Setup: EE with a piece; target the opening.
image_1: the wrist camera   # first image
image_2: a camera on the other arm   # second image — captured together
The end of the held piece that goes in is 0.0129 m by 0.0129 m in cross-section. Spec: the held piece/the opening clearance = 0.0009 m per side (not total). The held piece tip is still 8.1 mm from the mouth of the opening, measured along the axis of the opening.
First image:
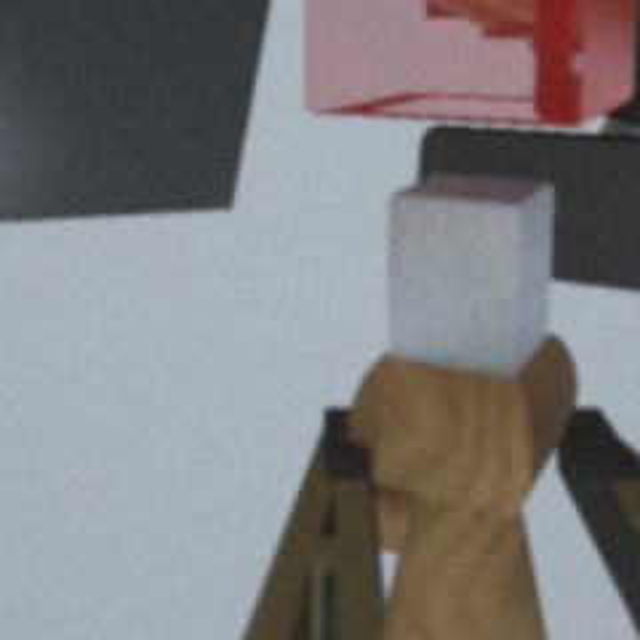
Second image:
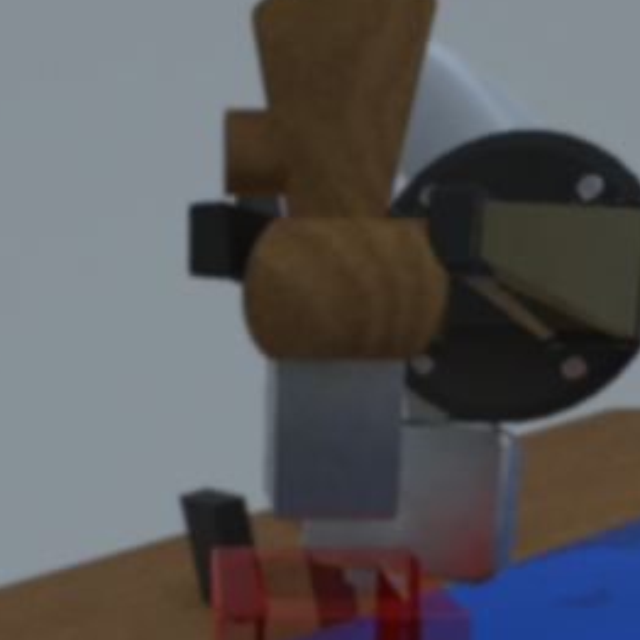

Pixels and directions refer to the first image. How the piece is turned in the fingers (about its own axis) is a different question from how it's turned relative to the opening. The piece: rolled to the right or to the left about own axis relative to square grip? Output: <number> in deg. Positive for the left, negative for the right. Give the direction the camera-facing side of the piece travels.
27
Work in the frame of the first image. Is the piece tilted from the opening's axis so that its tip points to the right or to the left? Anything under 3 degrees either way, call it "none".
none
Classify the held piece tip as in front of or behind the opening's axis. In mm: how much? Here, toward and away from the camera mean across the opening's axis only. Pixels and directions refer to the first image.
0 mm
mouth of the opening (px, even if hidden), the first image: (477, 107)
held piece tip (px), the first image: (473, 187)
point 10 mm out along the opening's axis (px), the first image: (475, 206)
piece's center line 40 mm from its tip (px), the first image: (465, 553)
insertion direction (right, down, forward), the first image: [0.00, -0.99, -0.17]
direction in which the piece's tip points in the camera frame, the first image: [0.00, -0.99, -0.17]
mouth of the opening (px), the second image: (325, 576)
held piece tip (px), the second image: (326, 506)
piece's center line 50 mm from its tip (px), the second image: (341, 17)
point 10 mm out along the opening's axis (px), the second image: (328, 489)
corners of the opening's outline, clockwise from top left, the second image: (256, 558), (377, 558), (406, 597), (266, 597)
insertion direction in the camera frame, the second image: [0.00, 0.98, 0.20]
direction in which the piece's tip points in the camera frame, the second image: [0.00, 0.98, 0.20]
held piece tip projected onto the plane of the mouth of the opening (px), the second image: (324, 576)
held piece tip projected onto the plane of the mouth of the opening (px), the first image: (475, 107)
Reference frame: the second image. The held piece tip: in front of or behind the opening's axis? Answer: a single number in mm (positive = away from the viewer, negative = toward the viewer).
0
